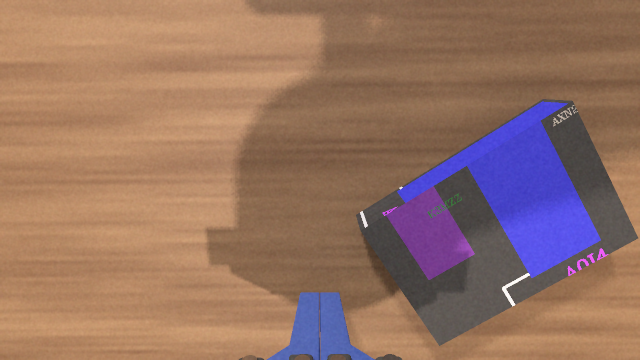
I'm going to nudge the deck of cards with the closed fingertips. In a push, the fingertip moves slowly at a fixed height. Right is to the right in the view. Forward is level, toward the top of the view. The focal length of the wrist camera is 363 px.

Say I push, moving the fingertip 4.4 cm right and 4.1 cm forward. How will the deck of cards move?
It slides, and turns clockwise by about 25° (seen from above).

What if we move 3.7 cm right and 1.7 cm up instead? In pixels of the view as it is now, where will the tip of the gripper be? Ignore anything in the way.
[425, 335]
